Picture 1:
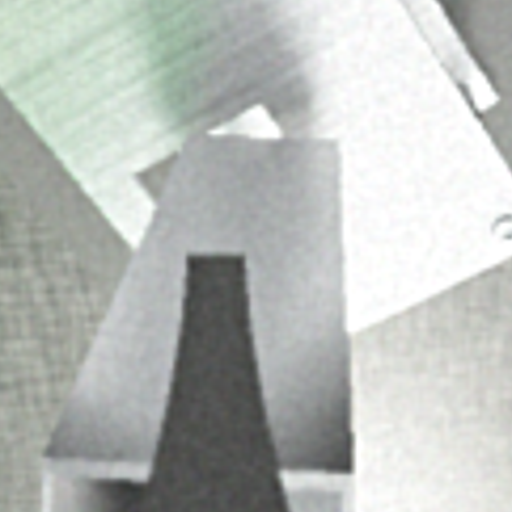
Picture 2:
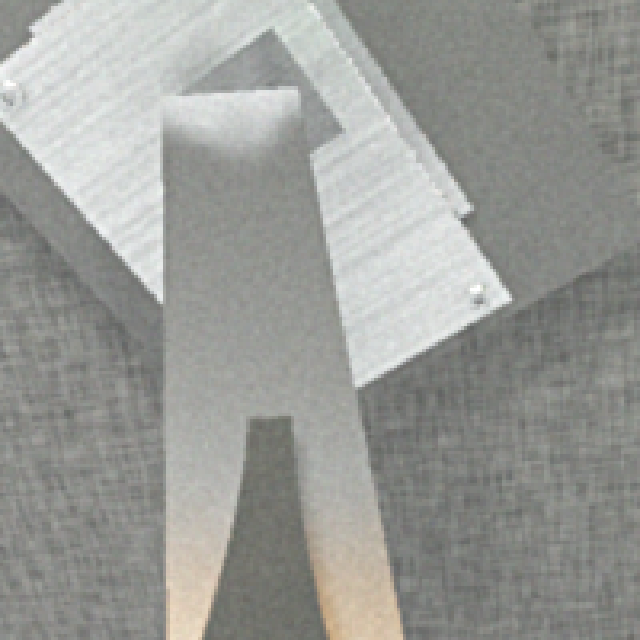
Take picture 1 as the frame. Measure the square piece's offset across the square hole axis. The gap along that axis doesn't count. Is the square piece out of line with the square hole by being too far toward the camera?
Yes

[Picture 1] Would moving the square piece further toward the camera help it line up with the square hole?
No

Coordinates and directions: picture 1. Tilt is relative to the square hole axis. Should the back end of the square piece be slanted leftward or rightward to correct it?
It should be slanted rightward.

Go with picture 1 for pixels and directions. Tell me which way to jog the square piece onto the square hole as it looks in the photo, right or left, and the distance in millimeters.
Left, 4 millimeters

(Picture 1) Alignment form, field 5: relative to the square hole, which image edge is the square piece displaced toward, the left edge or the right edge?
Right edge

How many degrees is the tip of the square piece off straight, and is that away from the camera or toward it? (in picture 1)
16.8°, away from the camera

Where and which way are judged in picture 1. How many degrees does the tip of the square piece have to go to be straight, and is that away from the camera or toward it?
16.8°, toward the camera

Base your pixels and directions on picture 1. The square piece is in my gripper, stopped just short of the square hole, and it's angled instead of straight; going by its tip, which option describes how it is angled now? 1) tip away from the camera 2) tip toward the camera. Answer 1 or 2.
1

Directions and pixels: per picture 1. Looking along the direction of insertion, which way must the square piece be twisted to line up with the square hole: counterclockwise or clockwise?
counterclockwise
